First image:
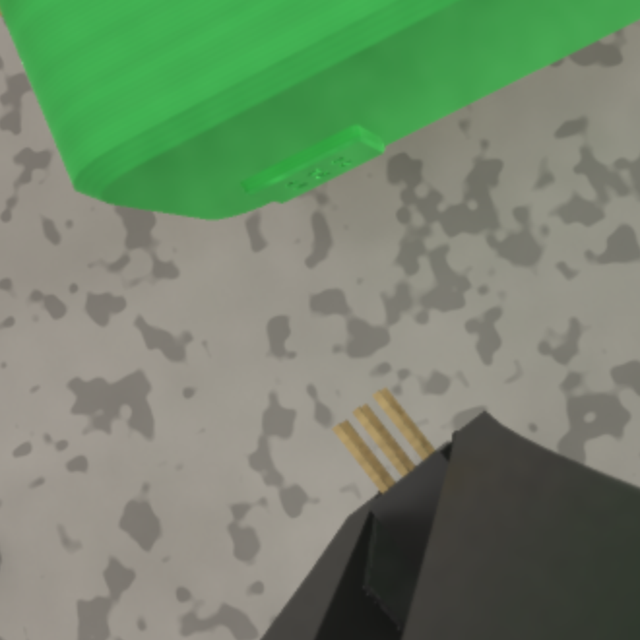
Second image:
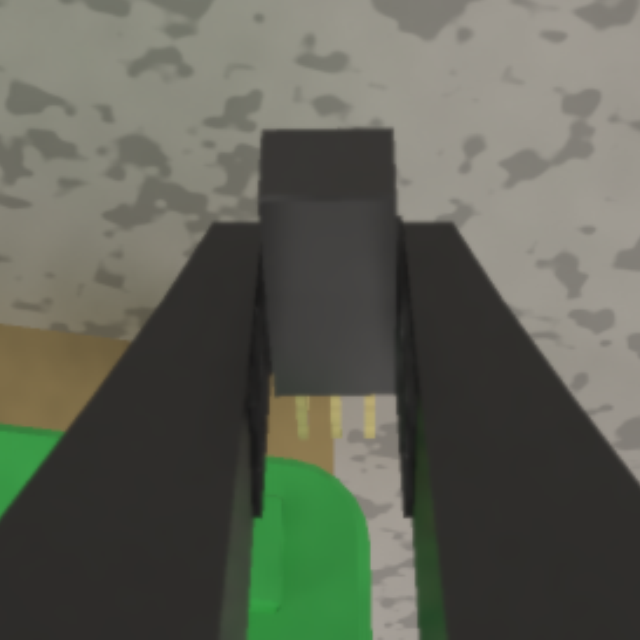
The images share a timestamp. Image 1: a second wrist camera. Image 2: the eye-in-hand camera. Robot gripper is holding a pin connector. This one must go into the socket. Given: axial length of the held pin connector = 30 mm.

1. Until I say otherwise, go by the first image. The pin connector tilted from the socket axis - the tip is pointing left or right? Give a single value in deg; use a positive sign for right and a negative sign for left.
-14
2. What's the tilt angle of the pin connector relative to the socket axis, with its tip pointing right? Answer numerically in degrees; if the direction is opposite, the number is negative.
-14
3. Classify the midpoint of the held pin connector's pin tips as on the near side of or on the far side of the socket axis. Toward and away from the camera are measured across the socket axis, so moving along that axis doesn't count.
far side
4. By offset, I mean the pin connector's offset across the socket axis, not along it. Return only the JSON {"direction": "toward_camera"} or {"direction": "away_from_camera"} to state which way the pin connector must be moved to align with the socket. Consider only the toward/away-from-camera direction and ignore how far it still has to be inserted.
{"direction": "toward_camera"}
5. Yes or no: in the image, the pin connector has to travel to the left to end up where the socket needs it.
No
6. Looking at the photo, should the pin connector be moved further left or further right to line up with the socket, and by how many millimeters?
Further right, 6 mm
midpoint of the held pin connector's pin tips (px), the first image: (359, 407)
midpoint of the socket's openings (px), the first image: (319, 174)
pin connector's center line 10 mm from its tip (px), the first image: (424, 490)
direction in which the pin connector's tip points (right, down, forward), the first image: [-0.63, -0.77, 0.13]
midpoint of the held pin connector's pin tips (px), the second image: (336, 419)
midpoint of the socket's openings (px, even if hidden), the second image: (214, 540)
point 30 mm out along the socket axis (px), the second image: (285, 353)
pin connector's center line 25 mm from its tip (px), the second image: (329, 209)
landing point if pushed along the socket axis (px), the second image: (278, 549)
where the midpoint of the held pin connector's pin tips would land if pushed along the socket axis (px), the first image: (268, 198)
